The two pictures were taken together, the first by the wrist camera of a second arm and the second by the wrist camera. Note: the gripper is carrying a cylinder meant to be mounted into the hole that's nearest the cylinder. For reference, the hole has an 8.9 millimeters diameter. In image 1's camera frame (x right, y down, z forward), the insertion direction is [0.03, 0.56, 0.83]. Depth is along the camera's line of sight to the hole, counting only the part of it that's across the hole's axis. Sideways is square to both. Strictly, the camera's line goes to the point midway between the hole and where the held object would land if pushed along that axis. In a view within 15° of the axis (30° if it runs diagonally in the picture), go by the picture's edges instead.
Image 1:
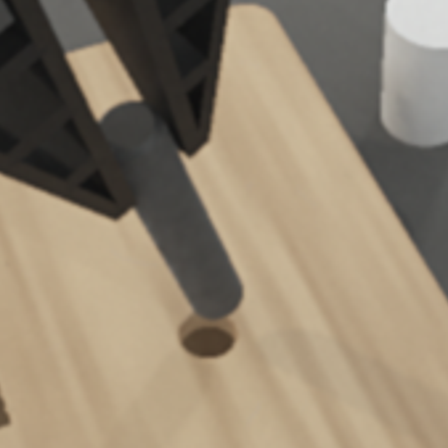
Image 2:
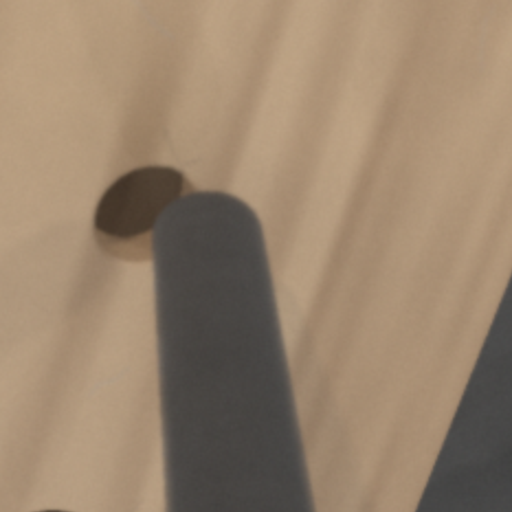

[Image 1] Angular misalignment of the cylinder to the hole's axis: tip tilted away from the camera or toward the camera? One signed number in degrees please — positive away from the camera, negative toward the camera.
+10
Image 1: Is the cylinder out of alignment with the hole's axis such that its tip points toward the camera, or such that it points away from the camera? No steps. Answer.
away
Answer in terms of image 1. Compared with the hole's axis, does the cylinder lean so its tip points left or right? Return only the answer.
right
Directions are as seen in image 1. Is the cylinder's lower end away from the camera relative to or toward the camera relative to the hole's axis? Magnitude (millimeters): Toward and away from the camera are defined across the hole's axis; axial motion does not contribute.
away, 3 mm
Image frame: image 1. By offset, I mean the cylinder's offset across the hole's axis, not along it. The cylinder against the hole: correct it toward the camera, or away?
toward the camera
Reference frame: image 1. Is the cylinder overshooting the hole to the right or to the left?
right
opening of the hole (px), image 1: (208,333)
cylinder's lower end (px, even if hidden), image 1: (217,296)
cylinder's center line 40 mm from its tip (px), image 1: (144,159)
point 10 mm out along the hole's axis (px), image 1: (206,294)
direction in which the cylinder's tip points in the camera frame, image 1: [0.25, 0.39, 0.89]
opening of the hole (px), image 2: (148,216)
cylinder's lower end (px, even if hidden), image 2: (206,232)
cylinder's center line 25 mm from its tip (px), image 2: (233,452)
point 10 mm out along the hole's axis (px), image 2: (188,283)
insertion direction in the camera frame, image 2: [-0.27, -0.36, 0.89]
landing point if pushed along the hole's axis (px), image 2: (183,196)
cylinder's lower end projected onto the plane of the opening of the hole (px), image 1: (218,318)
